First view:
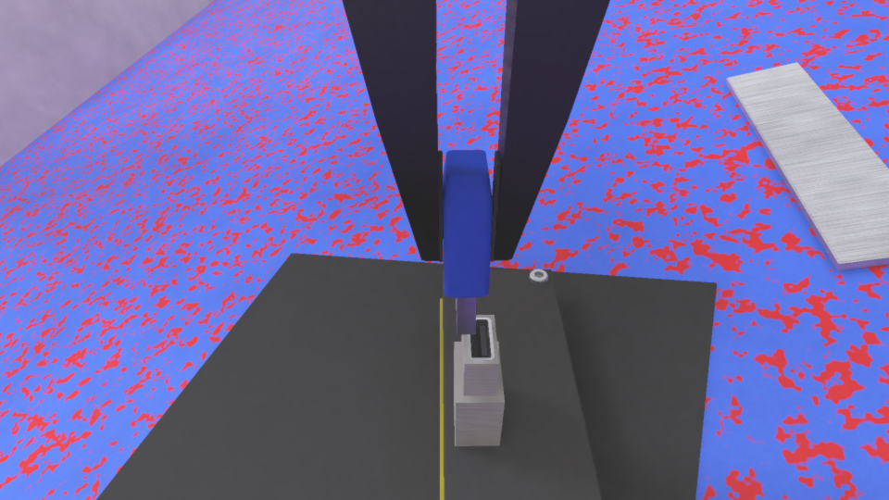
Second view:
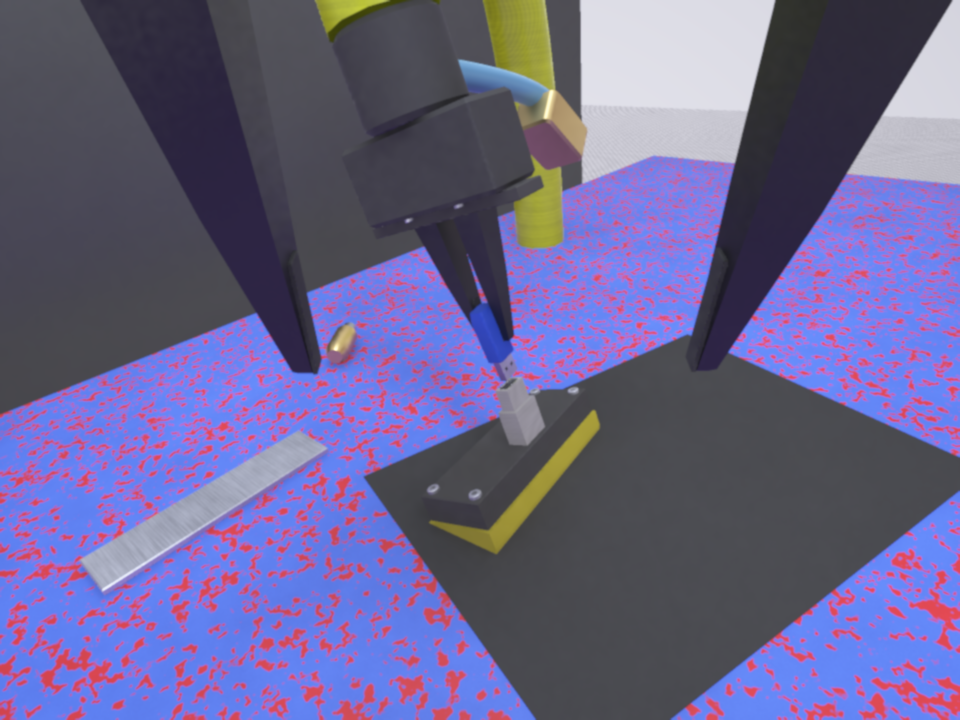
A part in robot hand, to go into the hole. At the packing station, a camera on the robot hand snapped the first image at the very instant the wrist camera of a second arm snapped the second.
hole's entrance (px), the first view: [480, 338]
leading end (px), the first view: [465, 318]
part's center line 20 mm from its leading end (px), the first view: [466, 250]
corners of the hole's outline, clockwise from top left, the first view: [469, 319], [488, 319], [491, 357], [471, 358]
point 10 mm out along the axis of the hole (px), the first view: [481, 310]
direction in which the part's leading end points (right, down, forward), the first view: [0.01, 0.82, 0.57]
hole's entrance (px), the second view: [508, 383]
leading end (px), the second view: [509, 375]
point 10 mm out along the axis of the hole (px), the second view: [503, 367]
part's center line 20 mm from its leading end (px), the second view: [496, 343]
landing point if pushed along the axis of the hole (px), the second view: [513, 384]
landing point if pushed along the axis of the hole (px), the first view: [464, 334]
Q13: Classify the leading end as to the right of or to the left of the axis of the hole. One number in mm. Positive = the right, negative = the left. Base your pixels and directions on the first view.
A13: -3.8
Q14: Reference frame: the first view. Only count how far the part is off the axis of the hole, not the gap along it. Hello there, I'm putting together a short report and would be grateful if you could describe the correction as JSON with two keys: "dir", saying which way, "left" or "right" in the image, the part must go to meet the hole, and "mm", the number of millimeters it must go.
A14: {"dir": "right", "mm": 3.8}
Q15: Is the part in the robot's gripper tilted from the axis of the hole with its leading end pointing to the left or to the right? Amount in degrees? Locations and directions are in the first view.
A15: 1° right
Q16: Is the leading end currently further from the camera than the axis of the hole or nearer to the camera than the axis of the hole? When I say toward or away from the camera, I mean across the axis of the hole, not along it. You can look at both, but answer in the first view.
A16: further
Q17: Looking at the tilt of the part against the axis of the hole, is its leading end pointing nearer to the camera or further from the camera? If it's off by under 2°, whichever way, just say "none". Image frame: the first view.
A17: nearer
